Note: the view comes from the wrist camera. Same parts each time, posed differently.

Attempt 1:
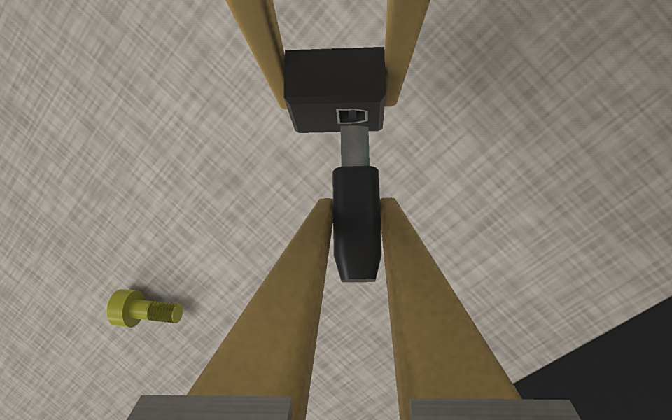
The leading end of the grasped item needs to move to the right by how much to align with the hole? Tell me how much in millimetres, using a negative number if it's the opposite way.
-1
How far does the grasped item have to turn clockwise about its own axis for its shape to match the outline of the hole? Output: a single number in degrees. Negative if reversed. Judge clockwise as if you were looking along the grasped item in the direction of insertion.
0
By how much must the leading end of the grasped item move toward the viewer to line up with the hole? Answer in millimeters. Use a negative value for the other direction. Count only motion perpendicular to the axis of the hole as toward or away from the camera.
-8
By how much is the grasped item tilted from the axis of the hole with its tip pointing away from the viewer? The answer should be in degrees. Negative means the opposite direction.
-1
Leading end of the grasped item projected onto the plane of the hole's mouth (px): (354, 102)

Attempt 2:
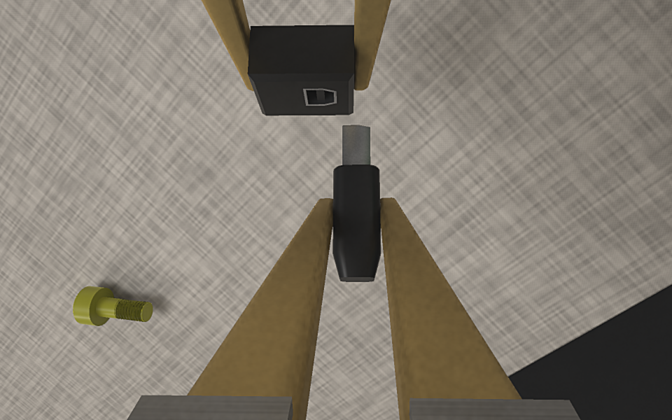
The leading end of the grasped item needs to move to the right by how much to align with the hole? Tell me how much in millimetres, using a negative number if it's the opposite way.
-10
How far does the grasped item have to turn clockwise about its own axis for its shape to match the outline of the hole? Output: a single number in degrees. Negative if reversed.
+2
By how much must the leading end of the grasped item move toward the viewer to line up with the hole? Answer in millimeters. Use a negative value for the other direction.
-1
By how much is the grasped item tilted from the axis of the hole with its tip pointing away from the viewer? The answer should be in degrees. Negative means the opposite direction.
0
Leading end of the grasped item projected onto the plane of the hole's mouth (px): (356, 96)

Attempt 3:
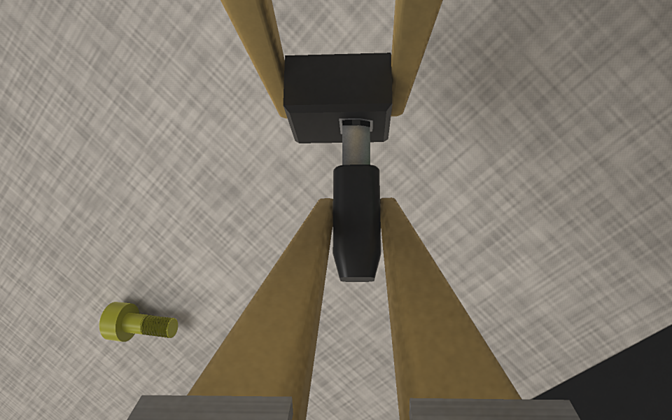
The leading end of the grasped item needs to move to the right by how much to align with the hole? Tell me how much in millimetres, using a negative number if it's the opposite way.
0
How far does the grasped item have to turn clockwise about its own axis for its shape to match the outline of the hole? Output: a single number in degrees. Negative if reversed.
0
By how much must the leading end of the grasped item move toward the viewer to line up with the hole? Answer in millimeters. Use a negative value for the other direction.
0
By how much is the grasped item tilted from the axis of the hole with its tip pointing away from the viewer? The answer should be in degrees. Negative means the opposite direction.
0
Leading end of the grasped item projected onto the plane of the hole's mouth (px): (356, 126)

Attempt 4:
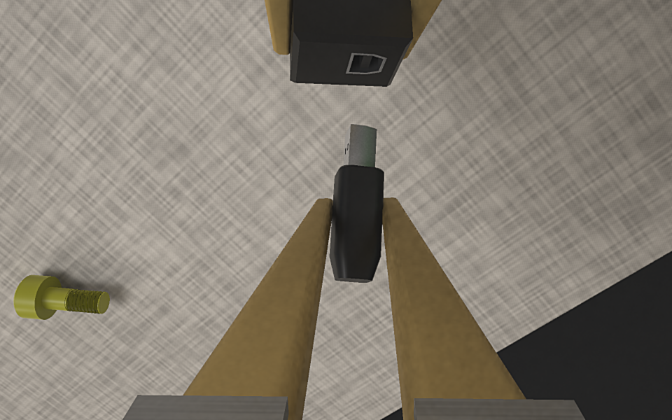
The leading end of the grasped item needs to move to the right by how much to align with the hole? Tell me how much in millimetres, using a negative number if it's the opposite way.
+2
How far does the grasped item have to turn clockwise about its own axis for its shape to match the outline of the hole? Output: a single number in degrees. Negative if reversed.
-2
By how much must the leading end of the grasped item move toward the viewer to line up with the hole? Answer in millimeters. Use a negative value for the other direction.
+13
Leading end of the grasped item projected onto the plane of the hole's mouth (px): (359, 89)

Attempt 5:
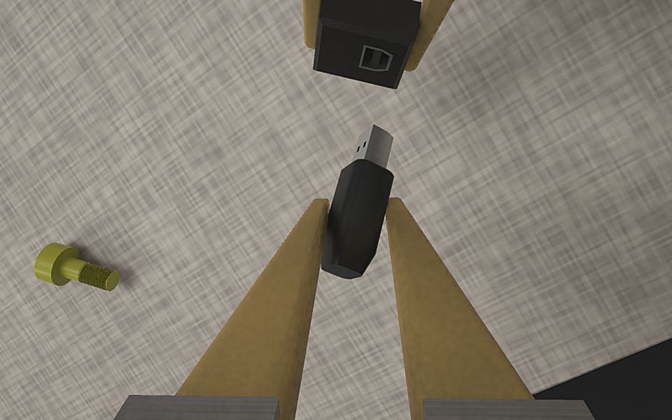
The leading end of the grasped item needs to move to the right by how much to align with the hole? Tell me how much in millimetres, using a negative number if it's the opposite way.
-5
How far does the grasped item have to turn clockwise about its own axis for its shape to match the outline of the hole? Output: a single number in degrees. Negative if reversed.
-20
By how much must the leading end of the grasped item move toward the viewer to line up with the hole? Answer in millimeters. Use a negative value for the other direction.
0
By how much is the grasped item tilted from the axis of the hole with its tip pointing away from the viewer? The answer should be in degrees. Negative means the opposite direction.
-2
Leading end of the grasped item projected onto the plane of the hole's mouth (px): (390, 63)

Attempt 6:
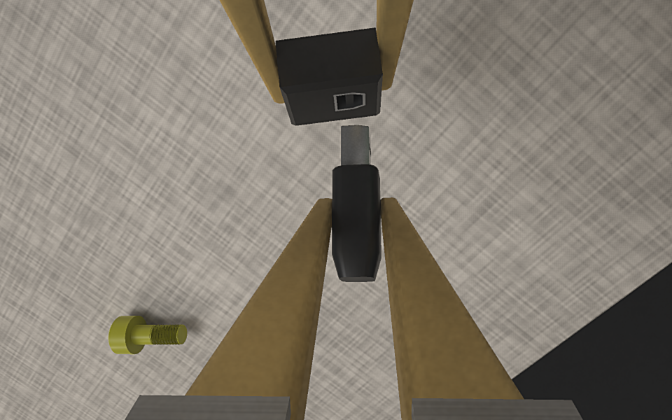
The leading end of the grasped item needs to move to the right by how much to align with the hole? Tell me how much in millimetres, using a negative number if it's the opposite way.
-1
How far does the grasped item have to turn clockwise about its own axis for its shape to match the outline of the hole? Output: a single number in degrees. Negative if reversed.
+5
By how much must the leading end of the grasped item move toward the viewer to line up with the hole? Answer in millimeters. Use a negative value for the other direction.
-4
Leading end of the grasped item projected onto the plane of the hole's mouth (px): (351, 94)

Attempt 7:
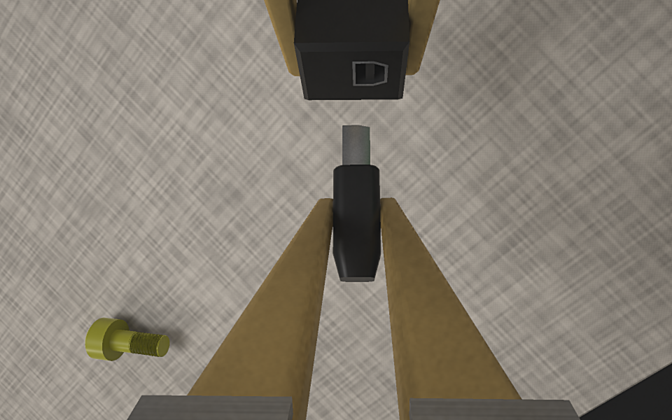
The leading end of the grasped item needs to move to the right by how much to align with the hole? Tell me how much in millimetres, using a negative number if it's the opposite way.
+4
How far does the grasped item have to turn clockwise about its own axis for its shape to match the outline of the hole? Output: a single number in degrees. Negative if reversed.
0
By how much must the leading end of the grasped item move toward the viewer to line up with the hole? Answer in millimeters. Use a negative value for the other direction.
+12
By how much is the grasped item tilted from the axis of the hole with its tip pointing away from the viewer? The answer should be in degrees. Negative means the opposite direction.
-8
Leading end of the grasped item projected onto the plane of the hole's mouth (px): (356, 101)

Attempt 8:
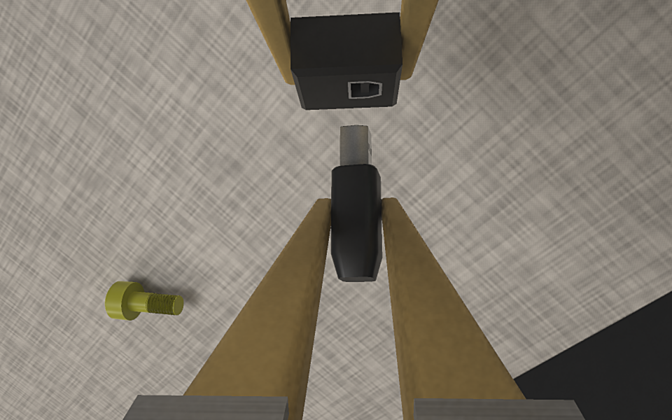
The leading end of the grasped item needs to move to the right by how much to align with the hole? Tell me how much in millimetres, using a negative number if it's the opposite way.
+3
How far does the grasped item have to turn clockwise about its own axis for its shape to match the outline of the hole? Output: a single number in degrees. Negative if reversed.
+10
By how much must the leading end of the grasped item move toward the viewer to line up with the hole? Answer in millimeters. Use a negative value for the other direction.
+5
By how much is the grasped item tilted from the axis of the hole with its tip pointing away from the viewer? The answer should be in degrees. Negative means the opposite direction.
+2
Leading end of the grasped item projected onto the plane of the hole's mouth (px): (355, 98)
